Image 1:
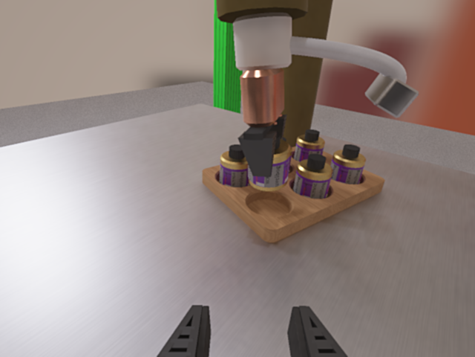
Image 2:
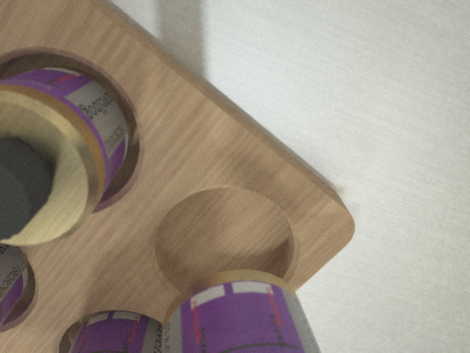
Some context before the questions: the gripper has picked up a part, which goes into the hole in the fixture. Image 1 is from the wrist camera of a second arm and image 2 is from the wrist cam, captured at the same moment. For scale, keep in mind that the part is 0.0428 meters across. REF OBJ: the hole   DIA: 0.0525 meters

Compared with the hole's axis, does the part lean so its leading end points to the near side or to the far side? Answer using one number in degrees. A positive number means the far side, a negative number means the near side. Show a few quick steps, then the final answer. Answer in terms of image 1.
If it were straight, the part would be seen about 61° from end-on
It's seen about 55° from end-on
Its rear end leans 61 - 55 = 6° to the near side, so its leading end points to the far side
Answer: +6

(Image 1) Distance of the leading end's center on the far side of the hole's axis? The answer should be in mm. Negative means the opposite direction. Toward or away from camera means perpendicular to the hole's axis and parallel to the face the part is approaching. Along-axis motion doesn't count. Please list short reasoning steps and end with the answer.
Image 1: leading end at (267, 180), hole at (269, 202)
Image 2: leading end at (232, 319), hole at (225, 253)
Let g be the gap along the axis, d the offset away from image 1's camera, and s the offset to the right in image 1
s ≈ -4.7 mm
In image 1 it looks 23.0 mm out along the axis: 0.84 g + 0.55 d = 23.0
In image 2 it looks 1.7 mm across the axis (right is positive): -0.99 d - 0.1 s = 1.7
Solving: g = 28.2 mm, d = -1.2 mm
Answer: -1.2

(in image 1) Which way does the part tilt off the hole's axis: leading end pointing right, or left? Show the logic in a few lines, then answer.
Leading end at (267, 180)
10 mm back along its center line: (268, 173)
If it were straight, that would be at (268, 172)
The difference has a component of 0.6 px left
At about 0.93 px/mm, that's 0.6 / 0.93 = 0.6 mm
Its rear end leans asin(0.6 / 10) = 3° that way, so its leading end points right
Answer: Right
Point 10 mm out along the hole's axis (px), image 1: (270, 194)
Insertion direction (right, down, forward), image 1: [-0.05, 0.88, 0.47]
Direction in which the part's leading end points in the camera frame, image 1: [0.03, 0.83, 0.56]
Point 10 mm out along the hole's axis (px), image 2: (225, 270)
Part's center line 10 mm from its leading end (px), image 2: (237, 346)
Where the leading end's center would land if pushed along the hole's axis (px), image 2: (230, 263)
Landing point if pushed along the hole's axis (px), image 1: (265, 202)

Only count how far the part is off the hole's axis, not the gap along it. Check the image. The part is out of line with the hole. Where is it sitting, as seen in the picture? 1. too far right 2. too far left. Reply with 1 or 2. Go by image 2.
1
